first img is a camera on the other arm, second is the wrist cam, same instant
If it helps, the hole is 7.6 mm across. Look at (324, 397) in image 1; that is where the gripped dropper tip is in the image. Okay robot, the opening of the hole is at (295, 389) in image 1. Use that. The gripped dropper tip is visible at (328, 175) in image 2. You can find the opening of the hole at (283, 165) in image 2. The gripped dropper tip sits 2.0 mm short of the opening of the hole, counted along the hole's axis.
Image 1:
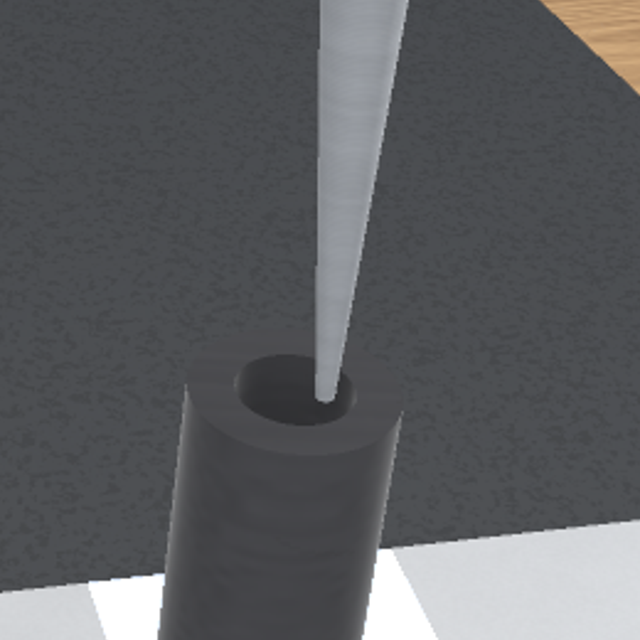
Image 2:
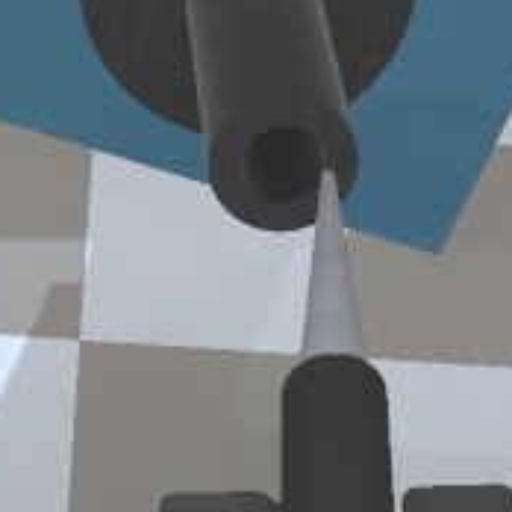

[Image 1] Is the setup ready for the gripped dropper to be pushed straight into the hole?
No. Swing the gripped dropper's tail end 3° right and 5° to the near side, pivoting on its tip. Shift the gripped dropper 1.9 mm left and 3.3 mm to the far side. Then guide it straight in.
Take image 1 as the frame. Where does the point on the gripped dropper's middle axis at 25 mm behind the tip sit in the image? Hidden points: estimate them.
(362, 8)
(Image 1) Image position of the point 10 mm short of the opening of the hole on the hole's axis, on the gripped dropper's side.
(315, 253)
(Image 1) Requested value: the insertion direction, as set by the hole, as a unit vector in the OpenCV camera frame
[-0.15, 0.85, 0.51]
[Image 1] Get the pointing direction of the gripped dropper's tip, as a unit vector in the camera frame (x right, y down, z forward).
[-0.10, 0.90, 0.43]
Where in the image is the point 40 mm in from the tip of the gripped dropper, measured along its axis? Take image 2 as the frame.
(336, 459)
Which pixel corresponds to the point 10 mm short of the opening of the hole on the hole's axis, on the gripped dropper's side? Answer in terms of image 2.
(294, 225)
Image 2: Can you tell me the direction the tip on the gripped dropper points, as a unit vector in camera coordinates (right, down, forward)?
[-0.02, -0.72, 0.70]
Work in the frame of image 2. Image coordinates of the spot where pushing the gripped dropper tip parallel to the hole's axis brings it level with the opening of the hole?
(325, 163)
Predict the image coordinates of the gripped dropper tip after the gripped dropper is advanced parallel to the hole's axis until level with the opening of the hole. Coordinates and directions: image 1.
(320, 424)
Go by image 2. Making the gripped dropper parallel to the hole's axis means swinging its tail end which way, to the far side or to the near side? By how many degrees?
far side, 1°
